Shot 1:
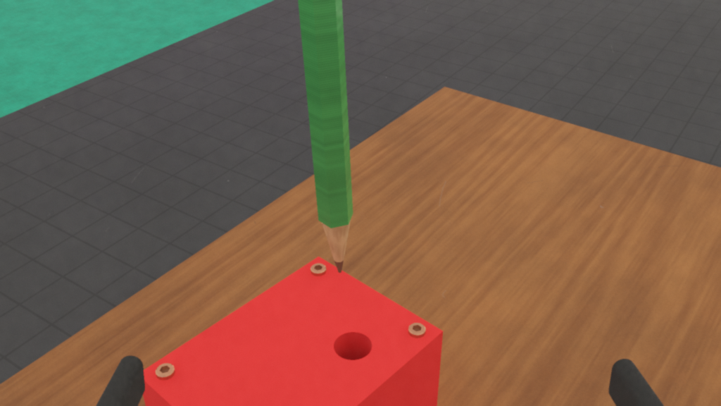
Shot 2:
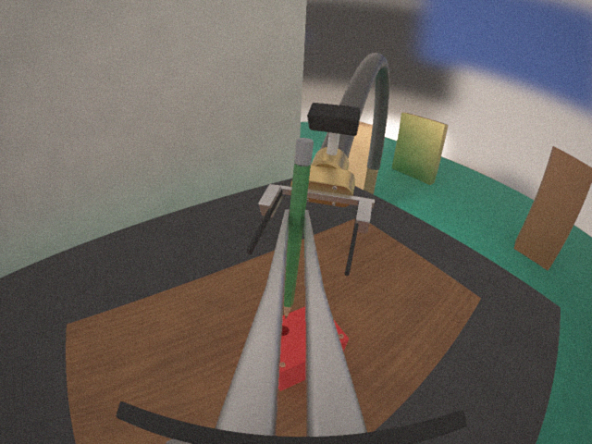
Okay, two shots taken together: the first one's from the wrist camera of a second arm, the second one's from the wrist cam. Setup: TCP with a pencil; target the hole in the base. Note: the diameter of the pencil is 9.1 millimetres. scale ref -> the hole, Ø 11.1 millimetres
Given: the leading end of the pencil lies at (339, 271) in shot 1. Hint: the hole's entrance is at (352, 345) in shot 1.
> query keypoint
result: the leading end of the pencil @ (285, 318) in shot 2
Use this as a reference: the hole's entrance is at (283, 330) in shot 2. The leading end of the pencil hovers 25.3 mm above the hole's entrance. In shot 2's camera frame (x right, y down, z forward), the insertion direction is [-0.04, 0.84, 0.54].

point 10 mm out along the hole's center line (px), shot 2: (283, 324)
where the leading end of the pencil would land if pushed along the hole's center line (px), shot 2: (285, 334)
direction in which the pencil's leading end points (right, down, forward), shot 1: [0.03, 0.78, 0.63]
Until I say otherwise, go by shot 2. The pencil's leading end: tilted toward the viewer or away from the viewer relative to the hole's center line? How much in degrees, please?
toward, 4°
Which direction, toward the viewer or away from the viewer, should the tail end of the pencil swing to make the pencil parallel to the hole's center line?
toward
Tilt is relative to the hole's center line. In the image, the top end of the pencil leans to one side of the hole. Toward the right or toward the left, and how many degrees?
Toward the right, 3°
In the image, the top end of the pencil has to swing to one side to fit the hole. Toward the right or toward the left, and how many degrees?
Toward the left, 3°
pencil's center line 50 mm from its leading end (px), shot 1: (328, 113)
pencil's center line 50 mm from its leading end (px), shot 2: (290, 274)
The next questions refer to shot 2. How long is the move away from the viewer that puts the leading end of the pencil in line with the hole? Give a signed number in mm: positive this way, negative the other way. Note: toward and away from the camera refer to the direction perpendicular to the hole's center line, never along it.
4
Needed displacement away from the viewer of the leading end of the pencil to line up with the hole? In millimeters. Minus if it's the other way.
4
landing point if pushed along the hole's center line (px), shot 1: (341, 338)
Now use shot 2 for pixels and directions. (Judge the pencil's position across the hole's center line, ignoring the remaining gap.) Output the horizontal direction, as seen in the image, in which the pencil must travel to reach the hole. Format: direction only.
left
